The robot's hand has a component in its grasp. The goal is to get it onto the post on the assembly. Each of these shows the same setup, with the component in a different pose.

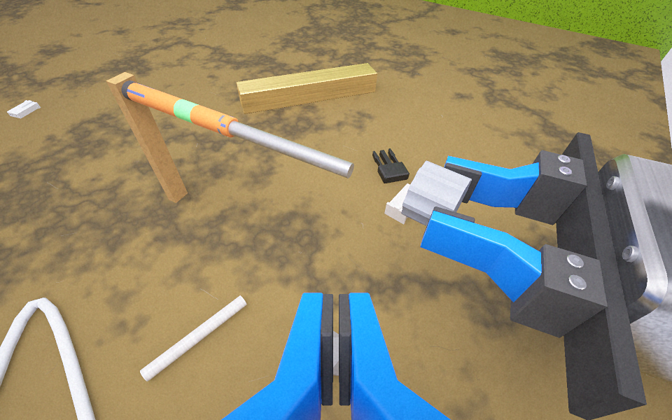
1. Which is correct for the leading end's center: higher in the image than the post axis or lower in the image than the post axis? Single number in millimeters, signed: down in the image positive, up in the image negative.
-3
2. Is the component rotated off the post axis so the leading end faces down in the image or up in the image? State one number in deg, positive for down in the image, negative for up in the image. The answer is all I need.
-4.3
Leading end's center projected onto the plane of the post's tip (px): x=354, y=166

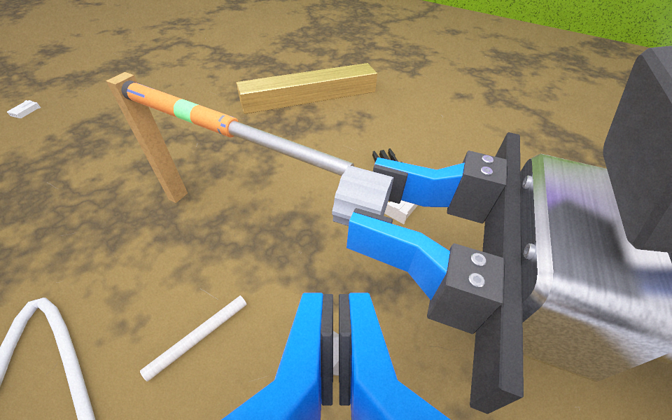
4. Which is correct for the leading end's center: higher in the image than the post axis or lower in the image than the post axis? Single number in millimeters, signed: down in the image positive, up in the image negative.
11
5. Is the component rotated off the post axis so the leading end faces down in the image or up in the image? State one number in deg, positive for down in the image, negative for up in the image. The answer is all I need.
5.0
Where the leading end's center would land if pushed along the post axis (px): x=338, y=191

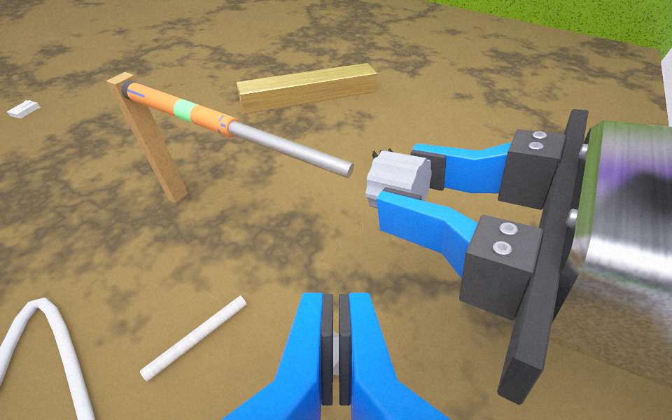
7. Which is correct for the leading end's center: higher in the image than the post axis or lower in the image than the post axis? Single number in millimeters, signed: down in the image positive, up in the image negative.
-1
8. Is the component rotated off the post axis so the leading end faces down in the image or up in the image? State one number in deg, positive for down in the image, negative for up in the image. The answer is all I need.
6.6
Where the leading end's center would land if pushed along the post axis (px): x=351, y=169

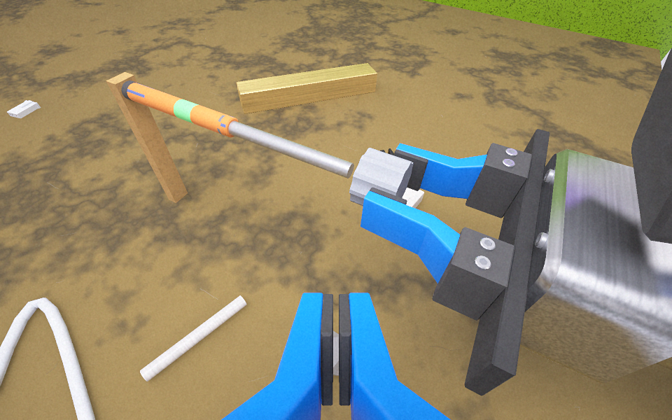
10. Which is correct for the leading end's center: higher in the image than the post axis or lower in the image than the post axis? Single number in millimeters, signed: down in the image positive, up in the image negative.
0
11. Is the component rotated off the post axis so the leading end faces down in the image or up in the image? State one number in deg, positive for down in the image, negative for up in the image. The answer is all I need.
0.0
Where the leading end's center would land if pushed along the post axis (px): x=350, y=170

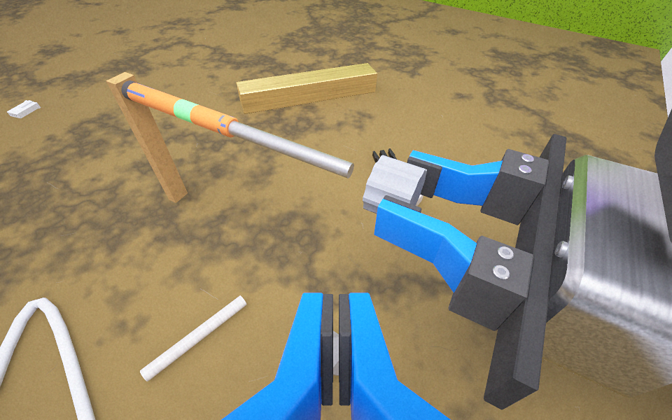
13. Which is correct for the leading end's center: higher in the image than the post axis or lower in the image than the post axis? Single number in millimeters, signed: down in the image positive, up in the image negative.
1
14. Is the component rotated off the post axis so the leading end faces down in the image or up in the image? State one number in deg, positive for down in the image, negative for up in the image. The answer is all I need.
0.6
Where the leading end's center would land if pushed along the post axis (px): x=350, y=173

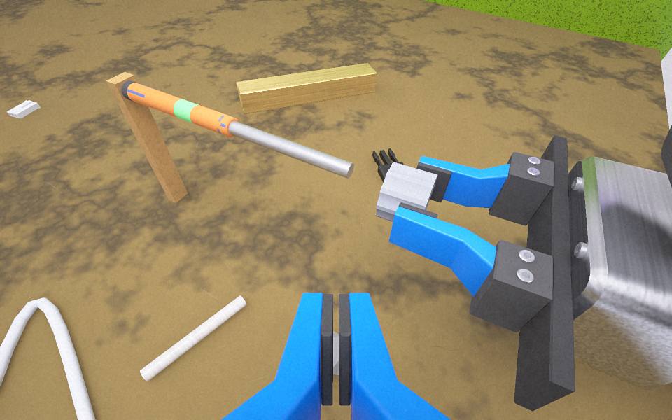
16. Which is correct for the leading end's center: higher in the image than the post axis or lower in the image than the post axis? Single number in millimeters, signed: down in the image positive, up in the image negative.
2
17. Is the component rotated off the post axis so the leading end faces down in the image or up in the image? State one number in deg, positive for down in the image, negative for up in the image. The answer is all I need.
2.8
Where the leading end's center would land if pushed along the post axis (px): x=350, y=176

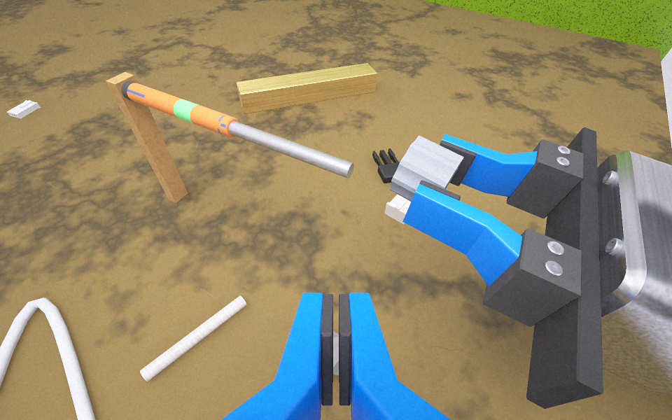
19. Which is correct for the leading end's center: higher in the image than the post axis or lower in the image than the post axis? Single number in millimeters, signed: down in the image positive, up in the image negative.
-11
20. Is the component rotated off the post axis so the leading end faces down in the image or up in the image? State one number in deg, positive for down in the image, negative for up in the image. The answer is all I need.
-8.4
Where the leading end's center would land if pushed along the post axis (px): x=356, y=147

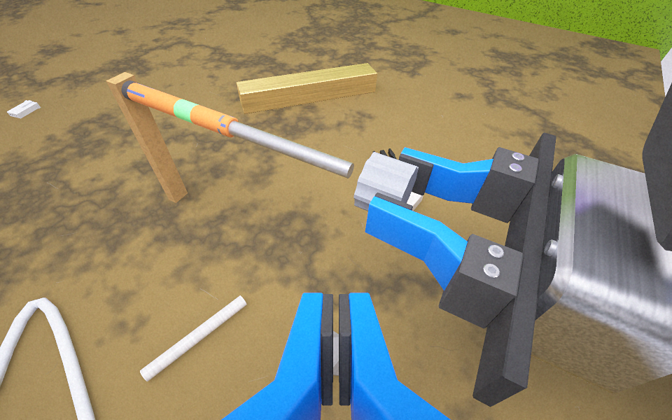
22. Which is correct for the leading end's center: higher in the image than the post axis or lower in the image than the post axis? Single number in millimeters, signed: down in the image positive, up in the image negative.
1
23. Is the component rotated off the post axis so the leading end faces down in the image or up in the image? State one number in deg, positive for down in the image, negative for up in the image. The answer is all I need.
0.0
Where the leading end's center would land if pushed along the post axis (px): x=348, y=173
